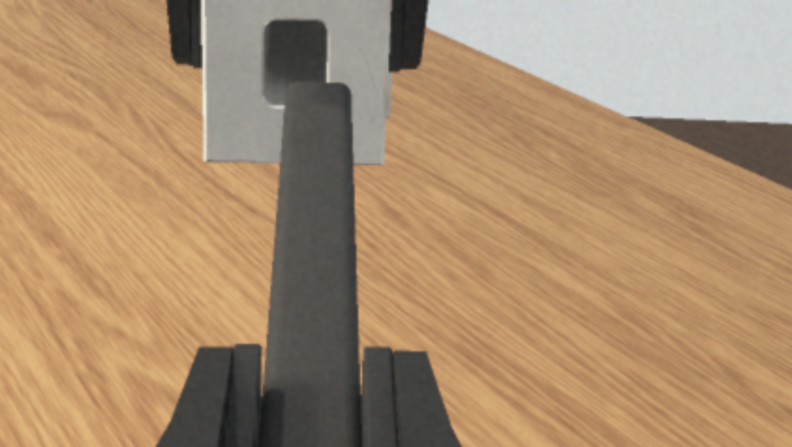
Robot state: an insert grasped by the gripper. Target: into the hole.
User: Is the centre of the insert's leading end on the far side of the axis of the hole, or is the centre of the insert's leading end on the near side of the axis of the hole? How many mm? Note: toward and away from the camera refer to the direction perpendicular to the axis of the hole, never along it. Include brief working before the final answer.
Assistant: Tip at [317, 127], hole at [295, 64]
Gap along the axis ≈ 22.9 mm
Pushed straight in, it lands at [319, 63]
Its miss has a component of 1.8 px to the near side
Scale that way ≈ 8.42 px/mm
Offset = 1.8 / 8.42 = 0.2 mm
=> Near side, 0.2 mm
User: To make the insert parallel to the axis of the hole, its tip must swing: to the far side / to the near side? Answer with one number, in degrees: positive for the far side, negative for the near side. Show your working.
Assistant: If it were straight, the insert would be seen about 19° from end-on
It's seen about 19° from end-on
Its rear end leans 19 - 19 = 0°
=> 0
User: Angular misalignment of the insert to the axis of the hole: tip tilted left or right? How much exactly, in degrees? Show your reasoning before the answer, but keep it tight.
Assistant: Tip at [317, 127]
50 mm back along its center line: [313, 329]
If it were straight, that would be at [313, 329]
The difference has a component of 0.0 px right
At about 12.36 px/mm, that's 0.0 / 12.36 = 0.0 mm
Its rear end leans asin(0.0 / 50) = 0° that way
=> 0°
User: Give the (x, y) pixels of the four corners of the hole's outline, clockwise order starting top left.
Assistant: [263, 20], [328, 21], [325, 107], [263, 105]
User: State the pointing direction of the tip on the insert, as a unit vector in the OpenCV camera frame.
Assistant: [0.02, -0.52, 0.85]
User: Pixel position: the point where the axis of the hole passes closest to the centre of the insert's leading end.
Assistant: [291, 128]
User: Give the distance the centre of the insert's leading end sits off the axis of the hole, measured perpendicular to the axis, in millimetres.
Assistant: 2.8 mm
